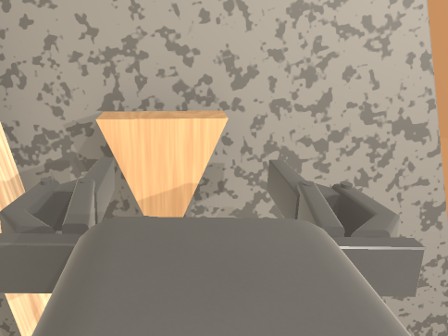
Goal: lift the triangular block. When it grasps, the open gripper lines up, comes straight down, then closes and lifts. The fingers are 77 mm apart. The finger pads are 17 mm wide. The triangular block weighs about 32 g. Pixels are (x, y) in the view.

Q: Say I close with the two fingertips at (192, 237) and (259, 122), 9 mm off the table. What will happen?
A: The fingers miss it, and close on air.
